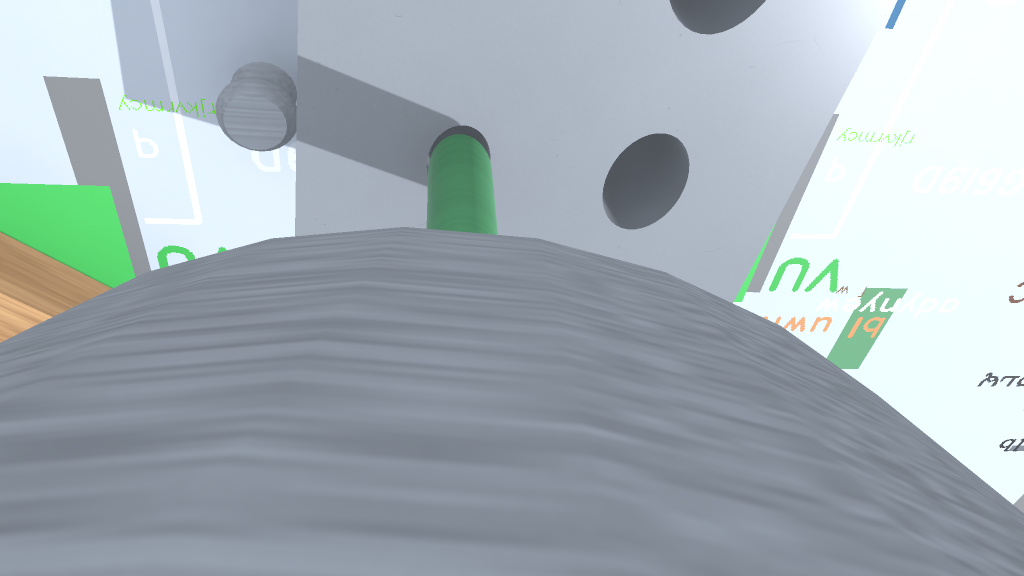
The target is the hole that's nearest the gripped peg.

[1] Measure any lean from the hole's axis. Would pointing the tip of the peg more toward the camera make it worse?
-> No
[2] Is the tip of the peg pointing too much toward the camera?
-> No
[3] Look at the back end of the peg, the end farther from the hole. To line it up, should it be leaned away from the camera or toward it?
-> Away
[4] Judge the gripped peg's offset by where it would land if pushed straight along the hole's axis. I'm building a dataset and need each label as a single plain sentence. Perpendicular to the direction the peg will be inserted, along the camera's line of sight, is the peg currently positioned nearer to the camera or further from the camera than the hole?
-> It is positioned nearer to the camera.
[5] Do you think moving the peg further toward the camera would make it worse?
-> Yes
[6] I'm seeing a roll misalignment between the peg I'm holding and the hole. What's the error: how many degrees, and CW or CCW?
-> 10.8° CCW
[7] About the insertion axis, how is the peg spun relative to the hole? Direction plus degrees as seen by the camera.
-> CCW 10.8°
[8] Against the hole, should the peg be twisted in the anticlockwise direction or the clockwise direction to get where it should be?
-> clockwise
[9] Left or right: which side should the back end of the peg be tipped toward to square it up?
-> Right
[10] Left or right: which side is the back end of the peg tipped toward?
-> Left
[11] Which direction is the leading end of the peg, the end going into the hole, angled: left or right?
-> right
